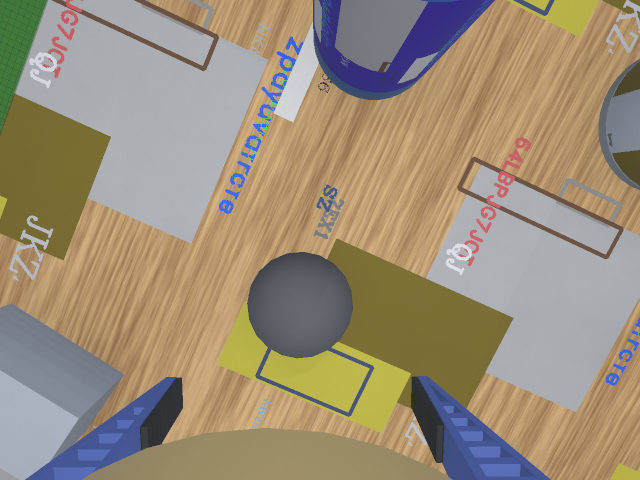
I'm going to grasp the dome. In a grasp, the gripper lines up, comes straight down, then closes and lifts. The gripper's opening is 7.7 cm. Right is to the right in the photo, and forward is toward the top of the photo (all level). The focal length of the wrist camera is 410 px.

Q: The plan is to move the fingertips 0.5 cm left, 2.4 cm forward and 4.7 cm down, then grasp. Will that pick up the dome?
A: No

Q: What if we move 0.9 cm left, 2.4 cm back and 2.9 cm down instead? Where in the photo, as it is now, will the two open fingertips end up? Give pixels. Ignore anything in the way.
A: [185, 411] and [370, 410]

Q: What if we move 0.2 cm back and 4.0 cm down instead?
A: [212, 350] and [389, 349]

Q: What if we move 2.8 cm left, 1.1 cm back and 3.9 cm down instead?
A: [147, 373] and [325, 372]

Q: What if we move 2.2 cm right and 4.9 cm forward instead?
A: [244, 248] and [481, 248]

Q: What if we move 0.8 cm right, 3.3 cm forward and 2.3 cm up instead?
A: [181, 319] and [463, 318]

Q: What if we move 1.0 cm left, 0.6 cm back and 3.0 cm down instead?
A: [182, 369] and [369, 369]
